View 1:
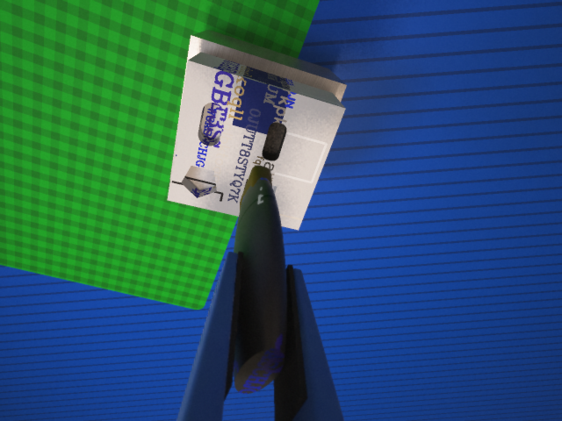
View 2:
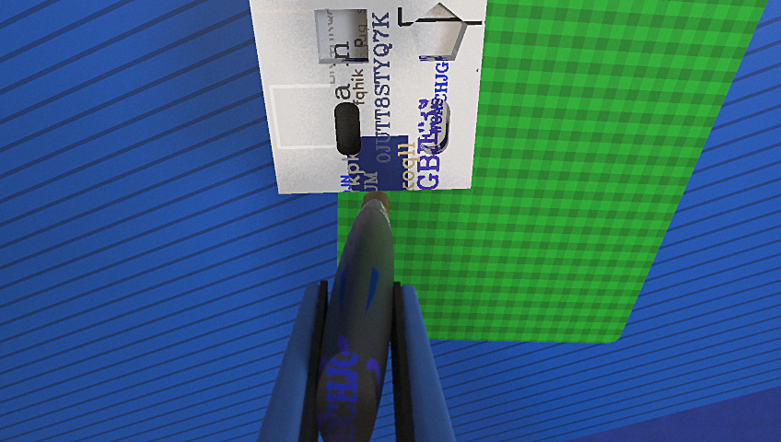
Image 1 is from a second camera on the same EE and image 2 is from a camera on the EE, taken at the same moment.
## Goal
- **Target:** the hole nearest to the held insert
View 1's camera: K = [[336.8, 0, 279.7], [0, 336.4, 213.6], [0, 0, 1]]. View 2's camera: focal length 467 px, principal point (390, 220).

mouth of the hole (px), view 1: (274, 142)
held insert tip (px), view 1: (255, 186)
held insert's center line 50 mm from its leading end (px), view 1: (257, 310)
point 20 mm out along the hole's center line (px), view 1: (275, 156)
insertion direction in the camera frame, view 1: [-0.04, -0.52, 0.86]
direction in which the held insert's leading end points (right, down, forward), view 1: [-0.07, -0.64, 0.76]
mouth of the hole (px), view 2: (347, 129)
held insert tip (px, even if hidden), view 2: (375, 222)
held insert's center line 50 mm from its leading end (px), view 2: (356, 342)
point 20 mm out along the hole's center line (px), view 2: (345, 150)
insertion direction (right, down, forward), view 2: [-0.04, -0.52, 0.86]
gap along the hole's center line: 62 mm
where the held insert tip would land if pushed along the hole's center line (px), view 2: (373, 137)
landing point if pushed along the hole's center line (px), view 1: (257, 131)

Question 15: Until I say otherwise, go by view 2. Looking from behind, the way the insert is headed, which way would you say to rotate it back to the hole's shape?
Counterclockwise.

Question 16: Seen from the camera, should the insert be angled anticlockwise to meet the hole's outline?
Yes

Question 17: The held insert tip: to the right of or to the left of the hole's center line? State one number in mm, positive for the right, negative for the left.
10

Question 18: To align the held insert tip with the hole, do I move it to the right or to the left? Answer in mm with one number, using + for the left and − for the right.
10

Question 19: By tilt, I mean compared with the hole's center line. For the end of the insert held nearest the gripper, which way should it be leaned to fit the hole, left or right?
right

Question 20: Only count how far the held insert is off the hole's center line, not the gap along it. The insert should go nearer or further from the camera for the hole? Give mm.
Nearer, 2 mm.

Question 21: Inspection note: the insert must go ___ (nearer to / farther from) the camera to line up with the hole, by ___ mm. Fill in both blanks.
Nearer to, 2 mm

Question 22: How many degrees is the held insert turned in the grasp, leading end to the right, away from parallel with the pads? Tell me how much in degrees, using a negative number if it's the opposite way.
5

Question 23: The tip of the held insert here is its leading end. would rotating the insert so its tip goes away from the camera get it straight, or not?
no

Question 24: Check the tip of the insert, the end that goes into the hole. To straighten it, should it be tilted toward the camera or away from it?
Toward the camera
